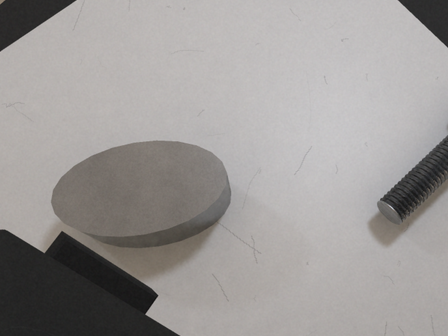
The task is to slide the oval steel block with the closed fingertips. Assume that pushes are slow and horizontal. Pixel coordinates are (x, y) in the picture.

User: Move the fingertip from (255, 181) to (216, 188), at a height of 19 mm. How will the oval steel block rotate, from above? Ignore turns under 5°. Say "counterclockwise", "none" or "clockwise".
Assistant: none
